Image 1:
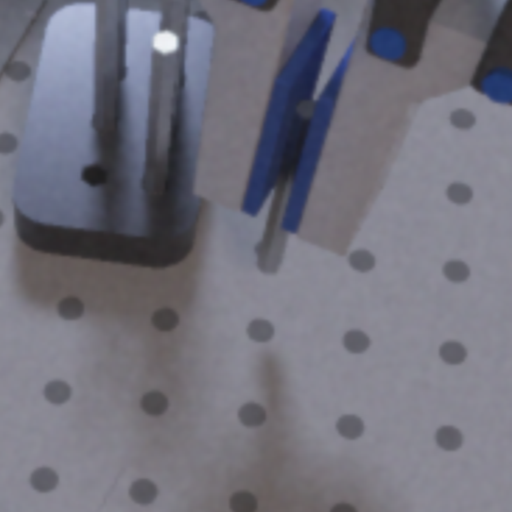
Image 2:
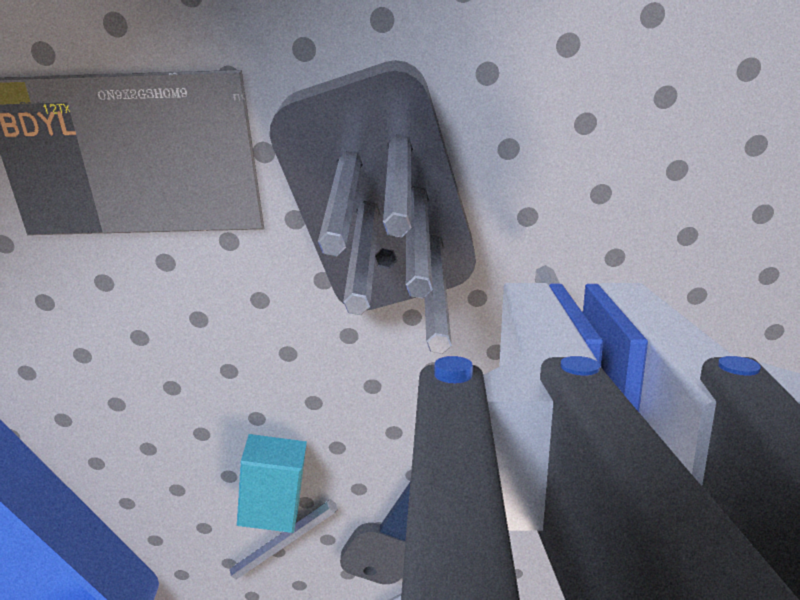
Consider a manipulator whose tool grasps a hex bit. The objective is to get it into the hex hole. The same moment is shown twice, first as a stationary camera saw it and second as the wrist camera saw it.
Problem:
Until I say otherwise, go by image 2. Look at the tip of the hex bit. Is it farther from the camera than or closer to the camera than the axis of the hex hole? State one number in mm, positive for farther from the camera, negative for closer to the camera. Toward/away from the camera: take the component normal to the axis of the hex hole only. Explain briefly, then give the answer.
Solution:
Image 2: leading end at (543, 273), hex hole at (385, 258)
Image 1: leading end at (268, 265), hex hole at (94, 174)
Let g be the gap along the axis, d the offset away from image 2's camera, and s the offset to the right in image 2
s ≈ 32.1 mm
In image 2 it looks 1.0 mm out along the axis: 0.45 g + 0.87 d - 0.22 s = 1.0
In image 1 it looks -14.2 mm out along the axis: 0.57 g - 0.79 d - 0.22 s = -14.2
Solving: g = 0.2 mm, d = 9.2 mm
Answer: +9.2

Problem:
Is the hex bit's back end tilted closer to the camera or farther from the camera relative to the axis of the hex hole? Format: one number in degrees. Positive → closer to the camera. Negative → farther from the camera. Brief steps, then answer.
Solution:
If it were straight, the hex bit would be seen about 30° from end-on
It's seen about 29° from end-on
Its back end leans 30 - 29 = 1° closer to the camera, so its leading end points farther from the camera
Answer: +1

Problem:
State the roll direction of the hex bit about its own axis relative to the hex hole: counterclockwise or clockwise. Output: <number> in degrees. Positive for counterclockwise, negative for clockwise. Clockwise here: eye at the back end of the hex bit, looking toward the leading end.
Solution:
-18
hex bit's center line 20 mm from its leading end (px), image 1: (286, 196)
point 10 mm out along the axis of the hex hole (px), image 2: (384, 281)
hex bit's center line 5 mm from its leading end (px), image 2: (548, 284)
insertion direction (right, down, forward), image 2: [0.01, -0.51, 0.86]
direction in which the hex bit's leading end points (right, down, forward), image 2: [-0.02, -0.49, 0.87]
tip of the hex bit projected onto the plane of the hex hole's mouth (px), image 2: (543, 272)
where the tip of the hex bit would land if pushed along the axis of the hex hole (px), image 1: (268, 266)
